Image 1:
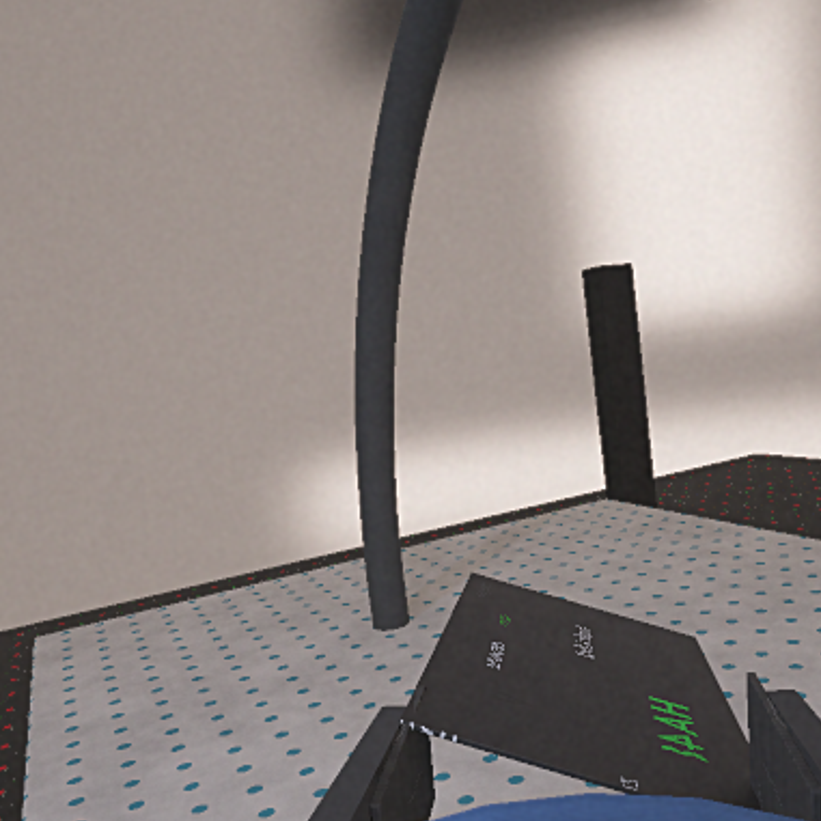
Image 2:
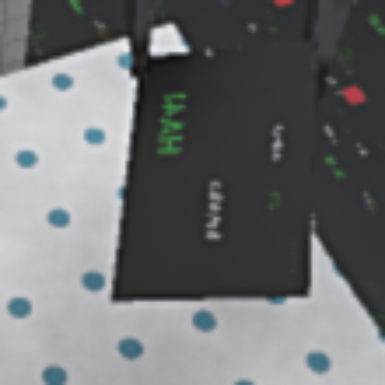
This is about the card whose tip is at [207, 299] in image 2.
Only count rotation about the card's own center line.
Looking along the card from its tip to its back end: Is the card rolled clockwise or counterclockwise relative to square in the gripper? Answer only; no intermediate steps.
counterclockwise
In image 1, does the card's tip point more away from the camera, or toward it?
away
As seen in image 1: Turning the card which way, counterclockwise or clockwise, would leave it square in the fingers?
counterclockwise
